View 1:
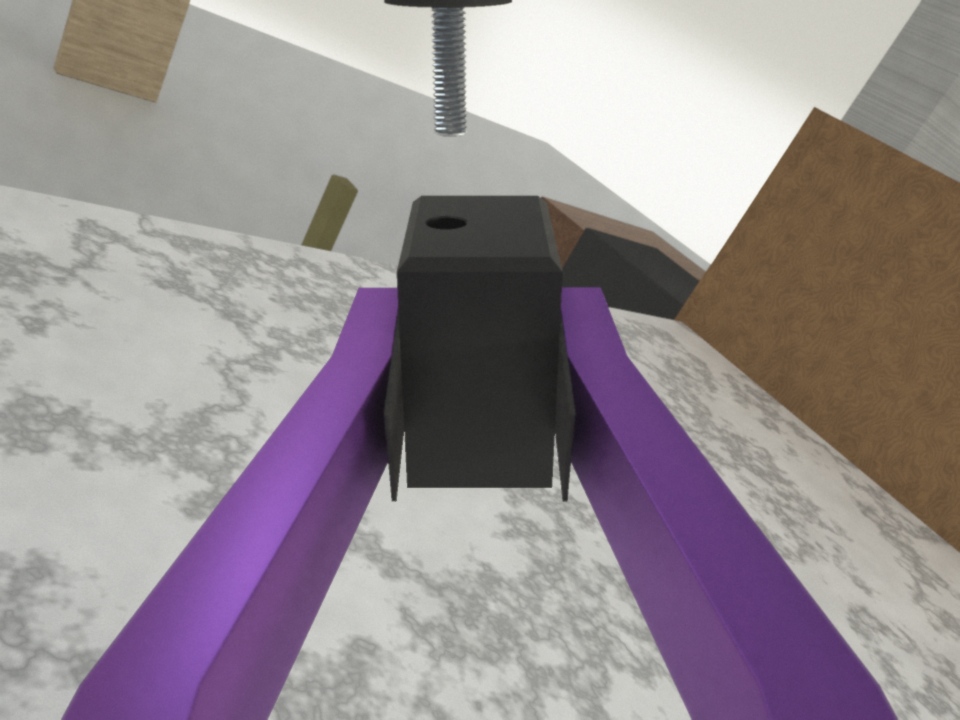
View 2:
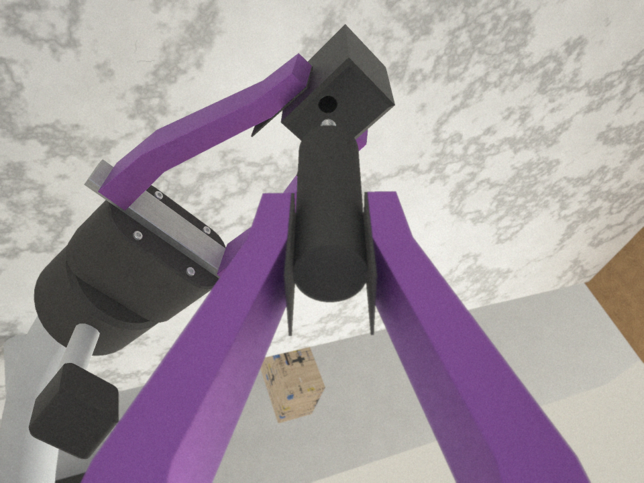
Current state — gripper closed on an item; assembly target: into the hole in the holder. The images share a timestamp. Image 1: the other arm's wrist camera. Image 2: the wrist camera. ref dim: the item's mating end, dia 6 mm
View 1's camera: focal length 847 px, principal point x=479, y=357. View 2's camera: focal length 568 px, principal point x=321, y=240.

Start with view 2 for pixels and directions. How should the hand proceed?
Move the item 1.4 mm toward the viewer. Then slide it straight in.
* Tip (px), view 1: x=450, y=132
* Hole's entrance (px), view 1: x=446, y=222
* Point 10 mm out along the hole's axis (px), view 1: x=445, y=168
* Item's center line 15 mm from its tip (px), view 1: x=449, y=41
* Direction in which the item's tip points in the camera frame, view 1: [0.00, 0.89, 0.46]
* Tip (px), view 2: x=328, y=126
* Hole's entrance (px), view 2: x=327, y=104
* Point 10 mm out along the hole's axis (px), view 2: x=328, y=115
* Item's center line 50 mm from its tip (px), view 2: x=329, y=197
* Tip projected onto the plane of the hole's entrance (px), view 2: x=328, y=108
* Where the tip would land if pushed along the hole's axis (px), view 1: x=451, y=224

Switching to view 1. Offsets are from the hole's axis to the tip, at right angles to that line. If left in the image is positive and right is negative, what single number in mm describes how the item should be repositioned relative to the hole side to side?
+1.0 mm

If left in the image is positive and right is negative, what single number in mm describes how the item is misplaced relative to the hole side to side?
-1.0 mm

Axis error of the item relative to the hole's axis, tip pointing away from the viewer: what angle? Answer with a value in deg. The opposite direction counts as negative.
0
